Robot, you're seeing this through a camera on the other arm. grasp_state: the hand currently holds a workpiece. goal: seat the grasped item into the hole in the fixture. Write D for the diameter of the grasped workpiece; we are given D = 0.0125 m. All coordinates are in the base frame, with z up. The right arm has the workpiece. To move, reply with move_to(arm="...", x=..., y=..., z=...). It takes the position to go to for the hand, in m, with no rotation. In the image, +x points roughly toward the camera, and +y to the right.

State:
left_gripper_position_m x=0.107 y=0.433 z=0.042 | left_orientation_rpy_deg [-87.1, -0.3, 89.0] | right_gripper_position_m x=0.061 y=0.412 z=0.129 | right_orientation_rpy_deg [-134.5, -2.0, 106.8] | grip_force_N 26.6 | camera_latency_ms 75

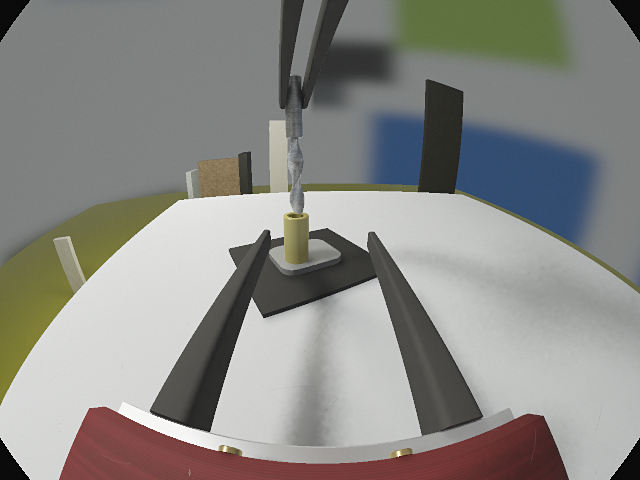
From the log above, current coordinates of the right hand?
x=0.061 y=0.412 z=0.129

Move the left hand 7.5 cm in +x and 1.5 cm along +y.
move_to(arm="left", x=0.182, y=0.448, z=0.042)

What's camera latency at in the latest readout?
75 ms
